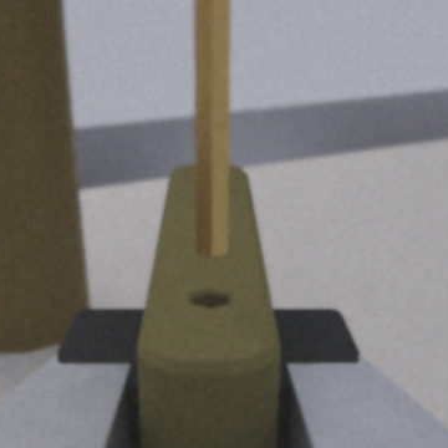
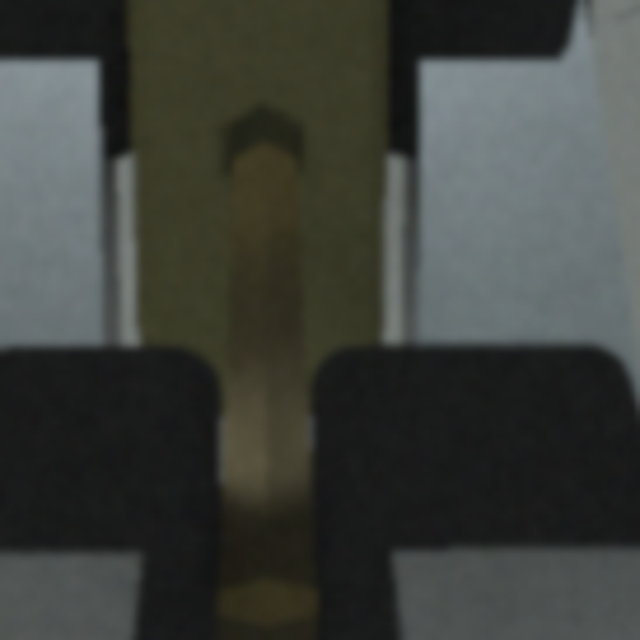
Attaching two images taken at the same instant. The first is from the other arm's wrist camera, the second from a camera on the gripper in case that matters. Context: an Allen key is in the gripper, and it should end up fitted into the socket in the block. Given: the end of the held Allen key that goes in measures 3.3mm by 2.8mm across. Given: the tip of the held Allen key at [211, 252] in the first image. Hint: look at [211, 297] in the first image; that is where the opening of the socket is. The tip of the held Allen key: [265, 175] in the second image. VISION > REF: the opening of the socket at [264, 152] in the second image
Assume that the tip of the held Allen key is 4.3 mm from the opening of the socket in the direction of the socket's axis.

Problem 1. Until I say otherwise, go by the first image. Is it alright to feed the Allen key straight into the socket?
Yes. It's lined up and straight, so guide it straight in.
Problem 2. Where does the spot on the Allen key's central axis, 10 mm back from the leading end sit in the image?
[212, 141]
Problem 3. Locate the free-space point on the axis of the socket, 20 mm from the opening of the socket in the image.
[211, 71]
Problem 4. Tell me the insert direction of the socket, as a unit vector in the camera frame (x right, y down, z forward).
[-0.01, 0.90, 0.43]
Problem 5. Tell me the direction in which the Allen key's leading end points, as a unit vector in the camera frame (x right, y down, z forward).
[-0.01, 0.90, 0.43]
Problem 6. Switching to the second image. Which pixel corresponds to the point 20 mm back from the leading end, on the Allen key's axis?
[266, 318]
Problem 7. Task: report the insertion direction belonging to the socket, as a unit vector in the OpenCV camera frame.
[-0.04, -0.35, 0.93]
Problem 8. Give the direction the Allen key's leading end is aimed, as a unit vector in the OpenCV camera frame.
[-0.04, -0.35, 0.93]
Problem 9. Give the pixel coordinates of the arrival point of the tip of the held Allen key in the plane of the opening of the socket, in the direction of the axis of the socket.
[265, 149]
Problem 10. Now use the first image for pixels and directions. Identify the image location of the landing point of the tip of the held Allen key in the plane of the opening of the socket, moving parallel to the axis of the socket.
[211, 297]
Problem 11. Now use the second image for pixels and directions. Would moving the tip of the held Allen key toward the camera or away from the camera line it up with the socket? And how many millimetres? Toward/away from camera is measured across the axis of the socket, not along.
0 mm
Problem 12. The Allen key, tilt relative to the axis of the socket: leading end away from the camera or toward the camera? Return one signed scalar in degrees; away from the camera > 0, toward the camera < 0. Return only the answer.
0.0
